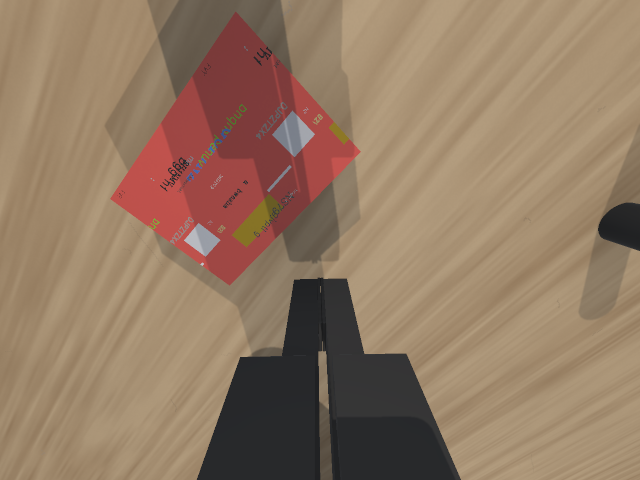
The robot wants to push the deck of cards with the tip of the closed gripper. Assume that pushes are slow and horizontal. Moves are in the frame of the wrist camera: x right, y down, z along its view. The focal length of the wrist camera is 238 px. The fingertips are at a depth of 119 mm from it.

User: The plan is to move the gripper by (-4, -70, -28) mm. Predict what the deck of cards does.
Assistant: It slides, and turns counterclockwise by about 35° (seen from above).

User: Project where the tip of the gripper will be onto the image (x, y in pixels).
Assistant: (310, 122)

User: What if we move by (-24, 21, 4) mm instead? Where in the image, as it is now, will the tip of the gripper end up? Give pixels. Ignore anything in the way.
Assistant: (275, 328)

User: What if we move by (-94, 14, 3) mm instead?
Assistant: (137, 316)

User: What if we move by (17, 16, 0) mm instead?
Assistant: (355, 321)
